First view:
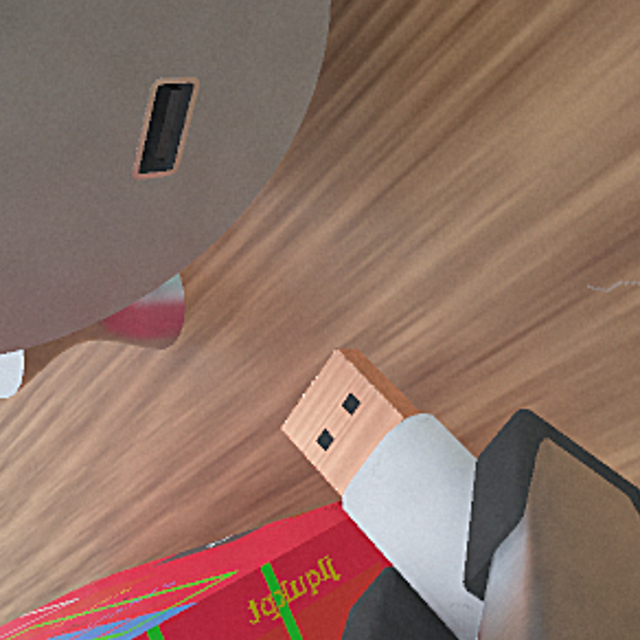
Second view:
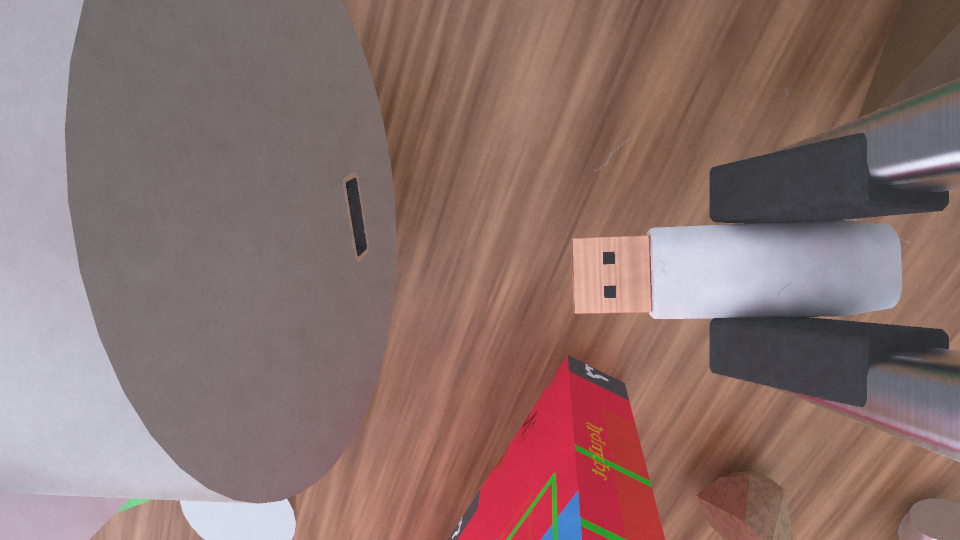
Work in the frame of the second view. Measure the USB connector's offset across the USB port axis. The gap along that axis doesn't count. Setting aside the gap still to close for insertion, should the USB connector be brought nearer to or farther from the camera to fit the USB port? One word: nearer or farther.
nearer

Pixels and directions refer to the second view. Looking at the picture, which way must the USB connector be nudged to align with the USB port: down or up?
Up

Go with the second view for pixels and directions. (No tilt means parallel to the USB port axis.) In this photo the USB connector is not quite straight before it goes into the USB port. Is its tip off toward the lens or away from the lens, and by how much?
Away from the lens, 1.9°

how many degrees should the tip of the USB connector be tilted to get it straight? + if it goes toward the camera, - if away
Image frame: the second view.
+1.9°
